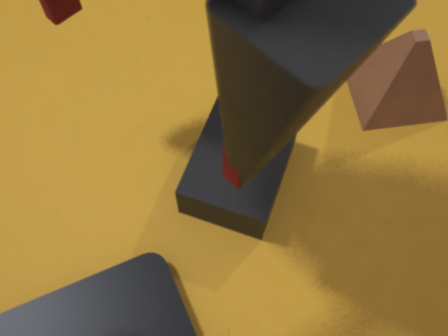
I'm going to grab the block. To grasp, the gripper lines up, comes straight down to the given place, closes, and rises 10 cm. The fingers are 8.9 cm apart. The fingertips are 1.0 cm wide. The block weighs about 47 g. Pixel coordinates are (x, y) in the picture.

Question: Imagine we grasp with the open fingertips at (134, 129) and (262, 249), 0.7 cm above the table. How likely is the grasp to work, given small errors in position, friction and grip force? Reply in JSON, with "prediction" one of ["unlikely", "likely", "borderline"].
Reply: {"prediction": "borderline"}
